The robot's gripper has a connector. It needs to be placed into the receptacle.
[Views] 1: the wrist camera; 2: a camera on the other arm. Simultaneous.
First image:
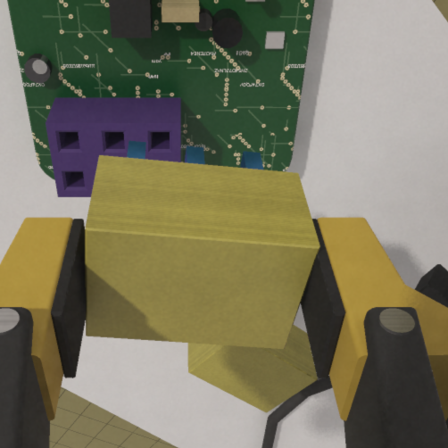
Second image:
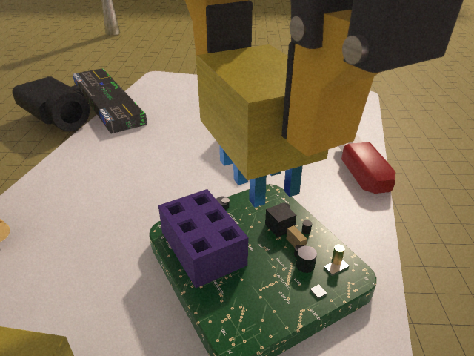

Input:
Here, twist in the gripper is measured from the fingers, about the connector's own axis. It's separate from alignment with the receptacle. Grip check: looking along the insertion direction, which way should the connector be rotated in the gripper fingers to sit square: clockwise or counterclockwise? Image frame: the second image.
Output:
Counterclockwise
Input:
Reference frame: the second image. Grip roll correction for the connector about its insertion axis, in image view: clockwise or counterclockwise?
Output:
counterclockwise
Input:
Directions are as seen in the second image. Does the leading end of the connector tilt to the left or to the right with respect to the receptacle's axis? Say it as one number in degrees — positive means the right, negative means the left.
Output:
+0.5
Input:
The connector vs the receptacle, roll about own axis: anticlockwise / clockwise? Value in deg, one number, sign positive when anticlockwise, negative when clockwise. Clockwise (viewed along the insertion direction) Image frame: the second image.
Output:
-6.1
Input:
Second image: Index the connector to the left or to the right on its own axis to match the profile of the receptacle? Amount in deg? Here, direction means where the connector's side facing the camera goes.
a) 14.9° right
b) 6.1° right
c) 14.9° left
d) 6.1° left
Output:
b
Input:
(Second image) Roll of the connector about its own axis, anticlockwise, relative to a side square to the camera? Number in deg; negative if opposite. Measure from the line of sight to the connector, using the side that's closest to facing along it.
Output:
+27.3
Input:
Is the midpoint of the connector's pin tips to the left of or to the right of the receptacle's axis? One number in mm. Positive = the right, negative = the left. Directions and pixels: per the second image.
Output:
+20.6
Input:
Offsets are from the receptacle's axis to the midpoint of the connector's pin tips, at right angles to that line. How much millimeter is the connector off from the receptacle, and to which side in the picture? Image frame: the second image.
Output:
20.6 mm to the right
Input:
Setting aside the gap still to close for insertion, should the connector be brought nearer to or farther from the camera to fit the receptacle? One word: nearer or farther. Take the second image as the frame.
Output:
farther
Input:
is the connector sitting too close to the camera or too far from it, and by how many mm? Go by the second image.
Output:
too close to the camera, 11.3 mm
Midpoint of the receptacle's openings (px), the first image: (116, 161)
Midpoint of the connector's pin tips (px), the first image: (190, 178)
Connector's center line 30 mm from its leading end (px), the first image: (193, 270)
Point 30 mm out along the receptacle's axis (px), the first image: (105, 228)
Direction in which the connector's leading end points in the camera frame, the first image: [-0.01, -0.66, 0.75]
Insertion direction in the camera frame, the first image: [0.00, -0.65, 0.76]
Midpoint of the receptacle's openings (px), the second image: (201, 220)
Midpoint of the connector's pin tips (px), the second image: (257, 176)
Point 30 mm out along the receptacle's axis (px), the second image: (196, 156)
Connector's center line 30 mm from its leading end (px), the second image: (260, 91)
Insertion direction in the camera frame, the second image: [0.00, 0.81, 0.58]
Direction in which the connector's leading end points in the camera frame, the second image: [0.01, 0.81, 0.59]
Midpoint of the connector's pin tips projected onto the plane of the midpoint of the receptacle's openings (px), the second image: (254, 239)
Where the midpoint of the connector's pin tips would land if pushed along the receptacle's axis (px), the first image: (189, 117)
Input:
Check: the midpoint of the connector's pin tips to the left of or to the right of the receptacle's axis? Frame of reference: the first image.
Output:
Right
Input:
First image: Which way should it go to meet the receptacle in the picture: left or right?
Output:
Left
